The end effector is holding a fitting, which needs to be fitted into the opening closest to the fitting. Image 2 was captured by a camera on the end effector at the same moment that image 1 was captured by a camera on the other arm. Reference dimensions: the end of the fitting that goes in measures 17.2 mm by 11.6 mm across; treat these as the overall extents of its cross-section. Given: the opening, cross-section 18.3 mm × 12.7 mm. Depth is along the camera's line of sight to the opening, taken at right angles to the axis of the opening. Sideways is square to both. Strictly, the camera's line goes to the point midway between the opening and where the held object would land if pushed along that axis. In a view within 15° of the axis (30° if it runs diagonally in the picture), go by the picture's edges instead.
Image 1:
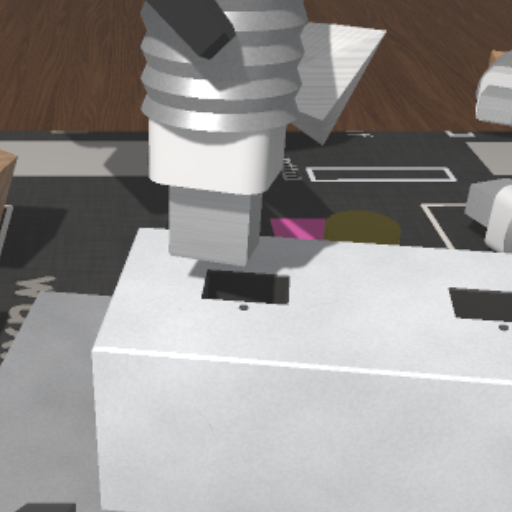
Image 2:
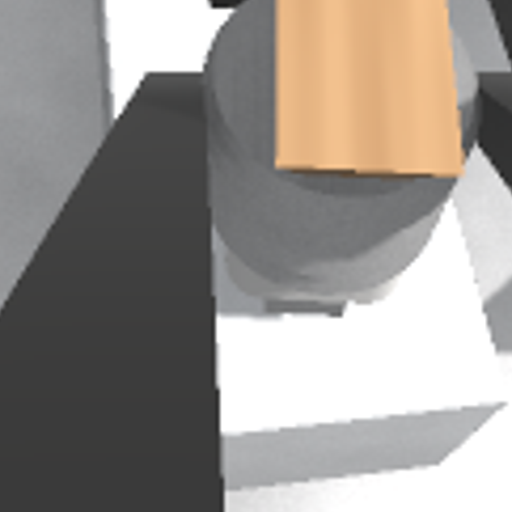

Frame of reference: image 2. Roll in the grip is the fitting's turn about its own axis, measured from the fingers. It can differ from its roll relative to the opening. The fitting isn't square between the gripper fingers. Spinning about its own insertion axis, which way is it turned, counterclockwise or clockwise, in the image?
clockwise
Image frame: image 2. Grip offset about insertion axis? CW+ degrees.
+3°
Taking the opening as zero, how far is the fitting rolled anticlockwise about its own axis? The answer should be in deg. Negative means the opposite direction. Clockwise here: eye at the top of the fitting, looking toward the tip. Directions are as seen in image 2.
-10
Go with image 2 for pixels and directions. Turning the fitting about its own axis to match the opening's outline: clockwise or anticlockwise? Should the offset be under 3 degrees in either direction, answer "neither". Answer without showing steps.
anticlockwise
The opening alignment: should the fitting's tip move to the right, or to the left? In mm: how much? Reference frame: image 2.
left, 3.8 mm
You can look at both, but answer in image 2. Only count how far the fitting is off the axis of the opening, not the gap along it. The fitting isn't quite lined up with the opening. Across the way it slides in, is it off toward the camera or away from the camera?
toward
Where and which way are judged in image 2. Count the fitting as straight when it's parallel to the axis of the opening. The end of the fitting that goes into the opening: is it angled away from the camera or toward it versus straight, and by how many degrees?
Away from the camera, 2°
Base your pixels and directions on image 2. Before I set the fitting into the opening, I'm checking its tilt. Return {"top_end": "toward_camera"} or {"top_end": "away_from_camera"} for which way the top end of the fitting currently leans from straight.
{"top_end": "toward_camera"}
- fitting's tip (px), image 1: [214, 251]
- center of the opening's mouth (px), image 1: [246, 286]
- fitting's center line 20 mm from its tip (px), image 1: [218, 161]
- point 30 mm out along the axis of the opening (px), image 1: [254, 157]
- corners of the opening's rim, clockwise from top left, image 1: [209, 270], [288, 276], [286, 304], [203, 297]
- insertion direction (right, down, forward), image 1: [-0.02, 0.80, 0.60]
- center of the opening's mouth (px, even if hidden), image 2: [285, 234]
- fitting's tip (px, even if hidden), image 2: [302, 260]
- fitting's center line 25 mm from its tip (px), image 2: [317, 192]
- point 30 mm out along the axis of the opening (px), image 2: [313, 151]
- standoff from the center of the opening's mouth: 8.3 mm
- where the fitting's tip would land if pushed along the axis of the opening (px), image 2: [294, 279]
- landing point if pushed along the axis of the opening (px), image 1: [213, 284]
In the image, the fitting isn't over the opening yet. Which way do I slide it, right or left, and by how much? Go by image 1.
Right, 7.5 mm
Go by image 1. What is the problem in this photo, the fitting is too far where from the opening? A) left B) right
A
